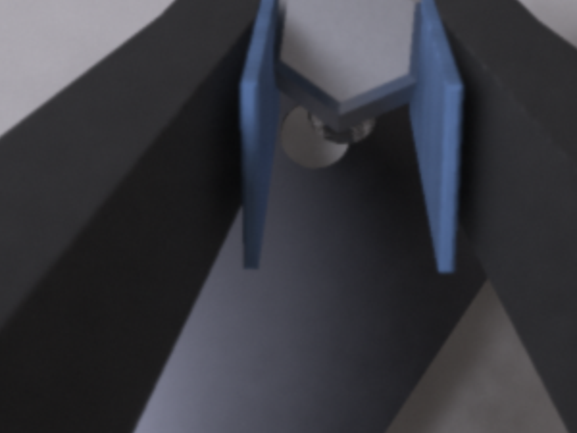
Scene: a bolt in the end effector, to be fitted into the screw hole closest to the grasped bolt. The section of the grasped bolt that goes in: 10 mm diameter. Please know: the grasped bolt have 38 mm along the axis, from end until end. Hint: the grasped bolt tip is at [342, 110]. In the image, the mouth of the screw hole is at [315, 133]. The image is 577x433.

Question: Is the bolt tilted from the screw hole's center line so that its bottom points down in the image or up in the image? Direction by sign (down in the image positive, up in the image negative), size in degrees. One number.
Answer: 0
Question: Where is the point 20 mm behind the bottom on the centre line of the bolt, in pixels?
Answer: [345, 73]
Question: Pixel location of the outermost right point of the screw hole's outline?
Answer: [349, 133]
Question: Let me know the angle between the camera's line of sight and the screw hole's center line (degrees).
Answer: 12
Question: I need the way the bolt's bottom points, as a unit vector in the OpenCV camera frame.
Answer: [0.01, 0.33, 0.94]
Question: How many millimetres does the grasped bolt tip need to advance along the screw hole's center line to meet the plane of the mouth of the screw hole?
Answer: Can't tell exactly when looking along the axis: probably 9 to 27 mm. A side view would help.
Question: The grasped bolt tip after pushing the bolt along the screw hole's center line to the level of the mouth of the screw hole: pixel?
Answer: [341, 129]
